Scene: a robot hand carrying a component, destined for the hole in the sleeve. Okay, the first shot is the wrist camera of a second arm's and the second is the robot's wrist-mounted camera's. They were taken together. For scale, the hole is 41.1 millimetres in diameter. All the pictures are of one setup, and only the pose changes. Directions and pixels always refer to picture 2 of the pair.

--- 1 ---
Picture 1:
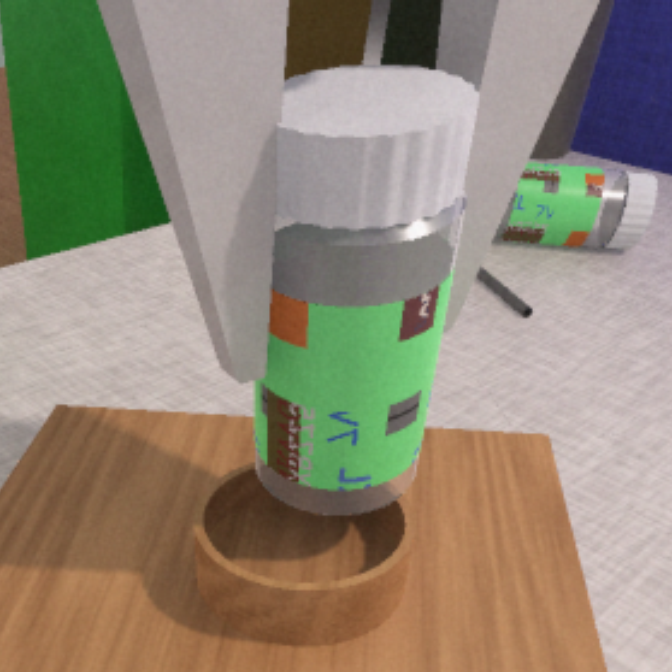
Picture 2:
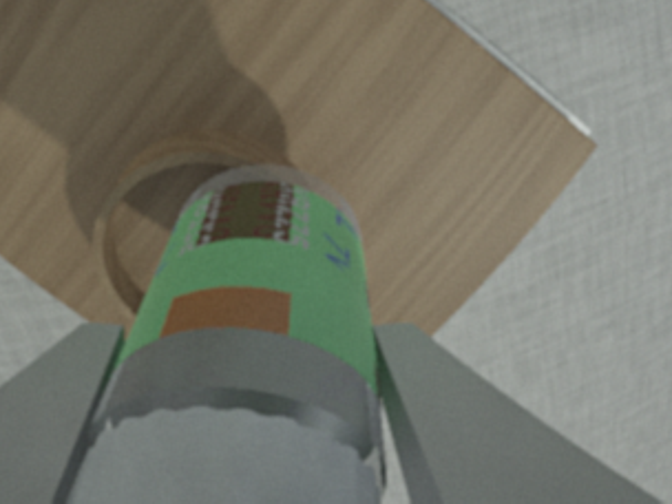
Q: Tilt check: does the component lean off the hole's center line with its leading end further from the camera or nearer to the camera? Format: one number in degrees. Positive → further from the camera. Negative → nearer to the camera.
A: -5
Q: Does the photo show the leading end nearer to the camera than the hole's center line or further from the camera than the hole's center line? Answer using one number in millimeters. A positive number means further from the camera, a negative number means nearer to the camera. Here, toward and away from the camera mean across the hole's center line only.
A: -7.6
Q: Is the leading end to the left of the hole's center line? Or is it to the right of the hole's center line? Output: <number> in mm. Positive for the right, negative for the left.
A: 11.0
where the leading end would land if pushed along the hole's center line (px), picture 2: (268, 232)

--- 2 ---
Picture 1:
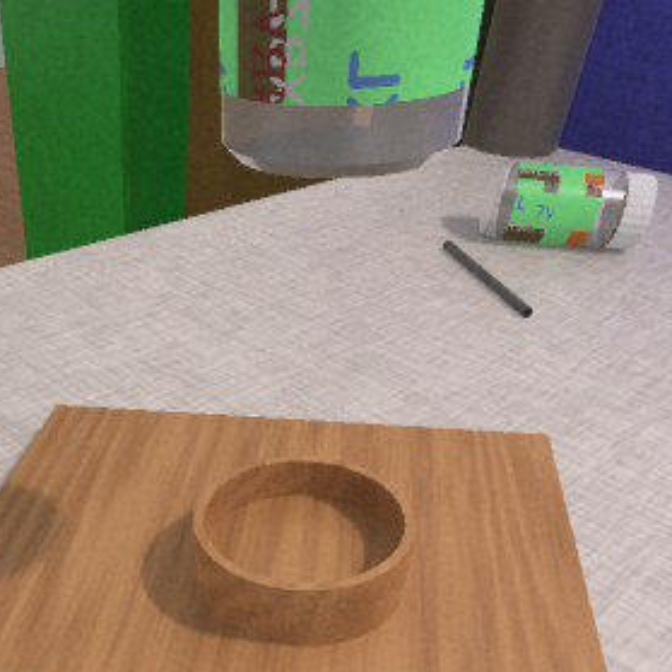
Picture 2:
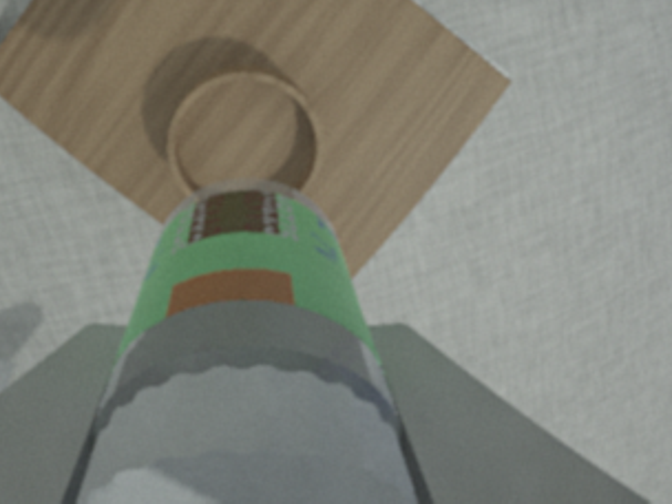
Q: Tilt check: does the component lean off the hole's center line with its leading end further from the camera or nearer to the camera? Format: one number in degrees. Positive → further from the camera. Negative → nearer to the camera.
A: 0
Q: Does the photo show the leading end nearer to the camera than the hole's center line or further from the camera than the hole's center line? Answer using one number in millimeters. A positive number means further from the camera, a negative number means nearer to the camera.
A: 2.5
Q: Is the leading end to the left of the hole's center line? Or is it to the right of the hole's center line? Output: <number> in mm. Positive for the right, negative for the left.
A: 0.5
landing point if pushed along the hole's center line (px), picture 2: (247, 157)

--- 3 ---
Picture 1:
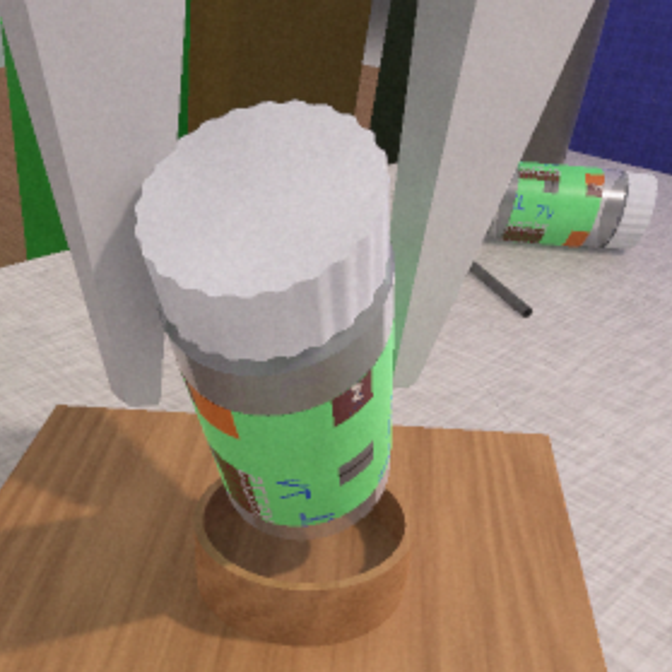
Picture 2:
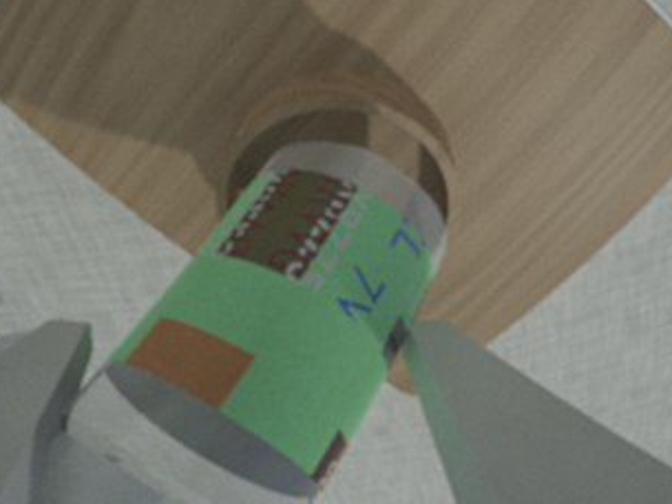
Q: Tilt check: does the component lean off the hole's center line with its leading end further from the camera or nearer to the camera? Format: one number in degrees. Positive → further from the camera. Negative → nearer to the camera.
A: -20
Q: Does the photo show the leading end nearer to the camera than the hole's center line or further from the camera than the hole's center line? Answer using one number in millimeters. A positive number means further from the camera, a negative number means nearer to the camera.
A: -5.4
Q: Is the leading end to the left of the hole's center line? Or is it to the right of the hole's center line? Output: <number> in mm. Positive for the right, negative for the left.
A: 3.4
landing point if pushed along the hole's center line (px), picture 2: (357, 187)

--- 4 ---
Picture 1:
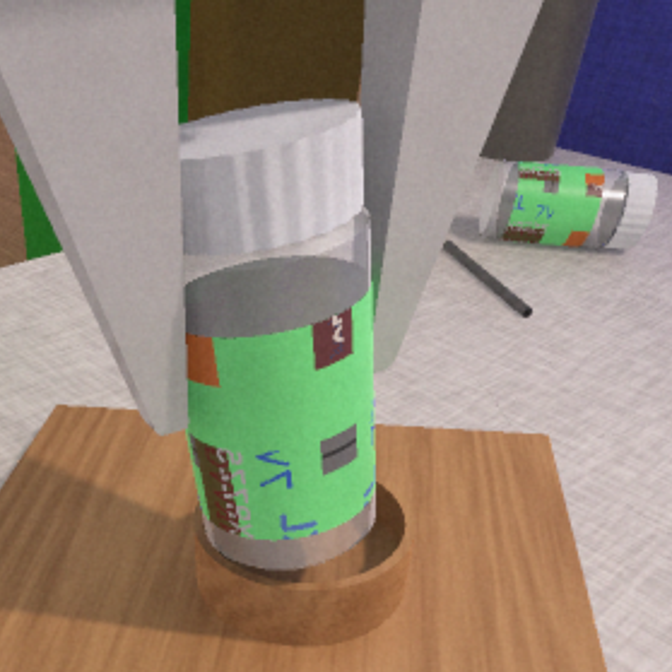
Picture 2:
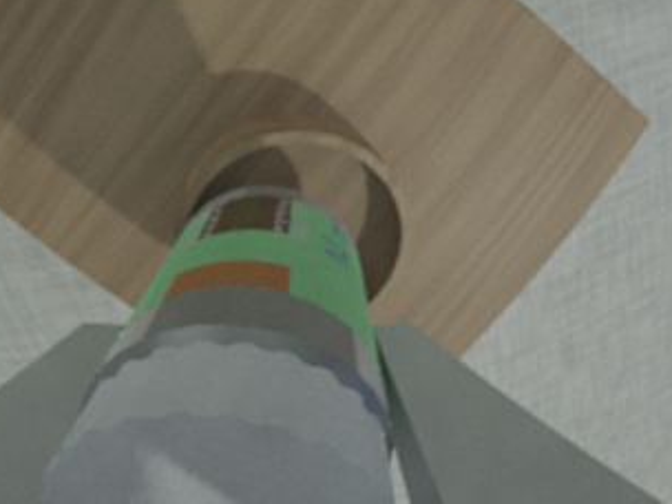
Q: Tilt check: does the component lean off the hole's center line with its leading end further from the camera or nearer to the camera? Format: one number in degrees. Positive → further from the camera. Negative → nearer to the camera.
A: 6
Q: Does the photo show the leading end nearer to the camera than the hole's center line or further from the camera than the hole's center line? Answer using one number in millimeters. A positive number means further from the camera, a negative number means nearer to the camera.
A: 2.7
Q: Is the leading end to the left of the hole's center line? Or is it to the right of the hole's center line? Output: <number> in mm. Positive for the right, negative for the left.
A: -5.7
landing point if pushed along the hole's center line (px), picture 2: (266, 261)

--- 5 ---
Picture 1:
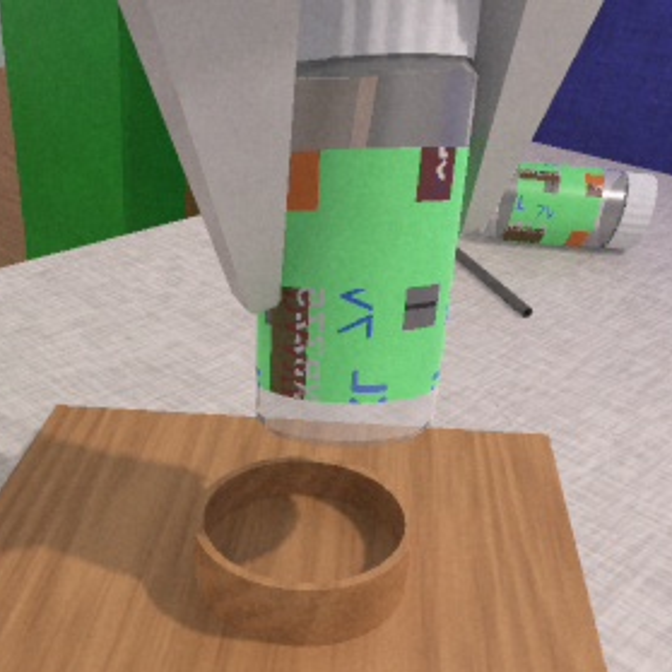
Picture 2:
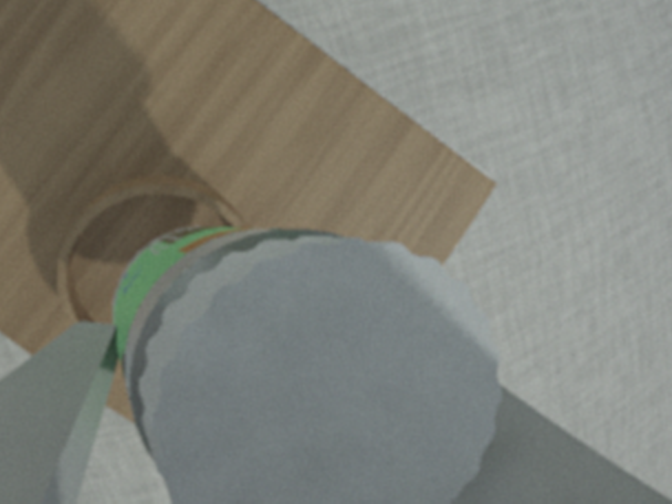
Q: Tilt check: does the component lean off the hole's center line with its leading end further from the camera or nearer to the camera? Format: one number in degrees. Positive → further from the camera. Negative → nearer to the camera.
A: 12
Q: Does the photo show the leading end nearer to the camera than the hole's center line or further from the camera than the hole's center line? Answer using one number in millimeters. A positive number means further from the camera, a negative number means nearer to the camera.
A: -0.2
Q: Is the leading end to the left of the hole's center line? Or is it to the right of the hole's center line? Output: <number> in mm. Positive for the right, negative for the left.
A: 7.9
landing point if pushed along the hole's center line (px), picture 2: (198, 283)

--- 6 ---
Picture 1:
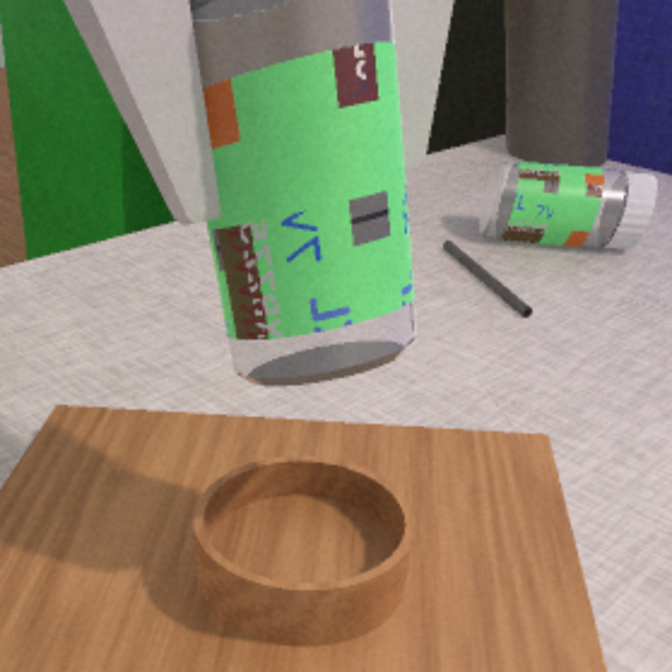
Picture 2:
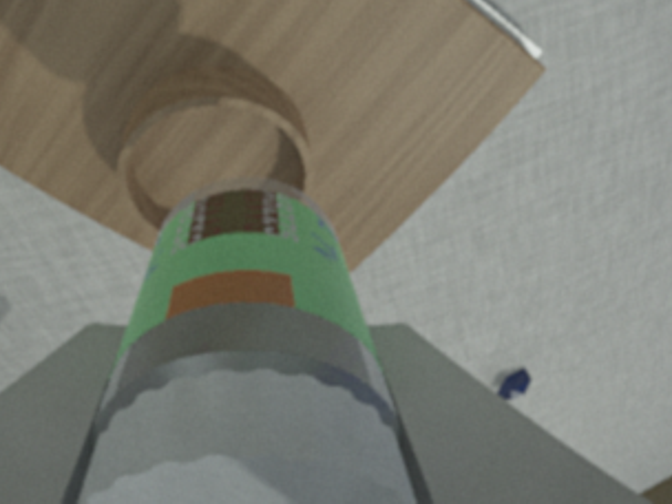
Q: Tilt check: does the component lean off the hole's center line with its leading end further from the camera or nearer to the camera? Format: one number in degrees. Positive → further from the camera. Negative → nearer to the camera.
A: 18
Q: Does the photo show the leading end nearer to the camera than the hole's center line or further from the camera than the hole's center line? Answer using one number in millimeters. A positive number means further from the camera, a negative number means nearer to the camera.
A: -4.9
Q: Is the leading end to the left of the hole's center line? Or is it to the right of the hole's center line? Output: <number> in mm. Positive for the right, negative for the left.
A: 5.9
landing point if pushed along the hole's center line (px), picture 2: (241, 164)
